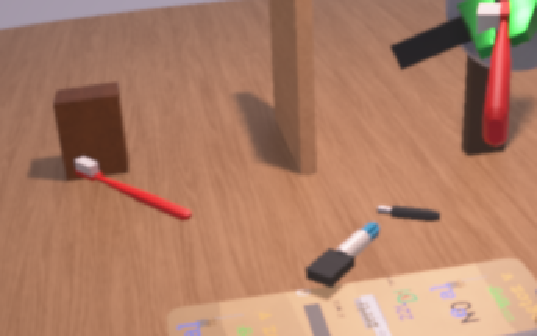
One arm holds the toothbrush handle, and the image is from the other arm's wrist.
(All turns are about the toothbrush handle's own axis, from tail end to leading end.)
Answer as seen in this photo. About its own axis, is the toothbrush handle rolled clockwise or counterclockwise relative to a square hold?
Clockwise
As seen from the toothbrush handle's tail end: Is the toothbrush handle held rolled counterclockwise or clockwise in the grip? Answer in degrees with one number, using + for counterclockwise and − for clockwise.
23.9
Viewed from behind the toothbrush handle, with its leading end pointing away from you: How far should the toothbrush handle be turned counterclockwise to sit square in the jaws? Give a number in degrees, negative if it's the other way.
-23.9
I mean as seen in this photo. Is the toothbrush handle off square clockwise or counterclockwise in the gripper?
Clockwise
